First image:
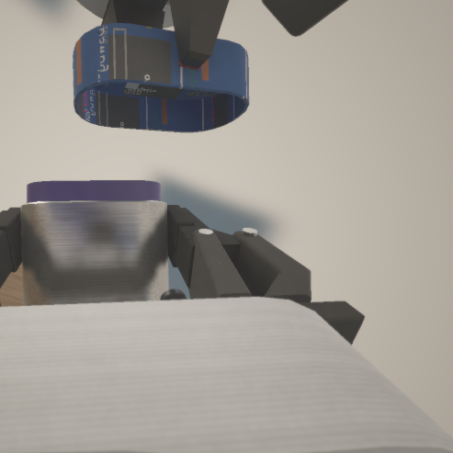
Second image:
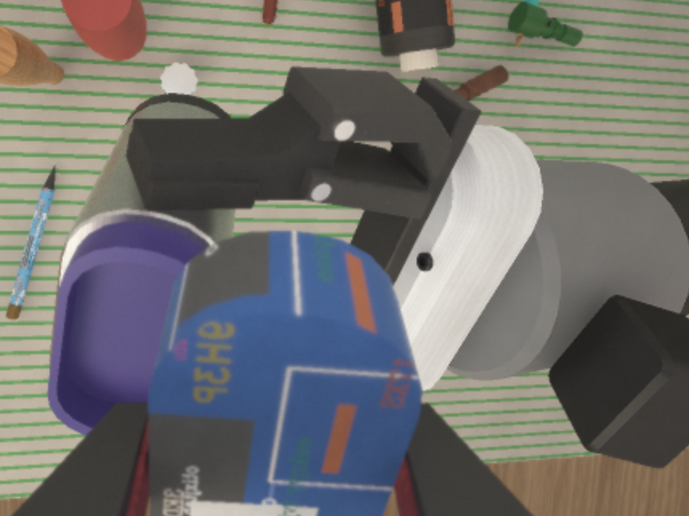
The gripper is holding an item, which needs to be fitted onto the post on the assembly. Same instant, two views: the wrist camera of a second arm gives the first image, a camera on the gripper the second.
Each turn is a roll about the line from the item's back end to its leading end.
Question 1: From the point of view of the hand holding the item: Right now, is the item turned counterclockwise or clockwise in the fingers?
Clockwise
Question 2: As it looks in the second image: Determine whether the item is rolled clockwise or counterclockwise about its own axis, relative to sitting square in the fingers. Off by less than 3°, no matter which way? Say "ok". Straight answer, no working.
Clockwise
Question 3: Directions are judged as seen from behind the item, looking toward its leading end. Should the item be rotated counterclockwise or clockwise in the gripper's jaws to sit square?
Counterclockwise
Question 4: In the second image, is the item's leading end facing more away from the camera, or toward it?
Away
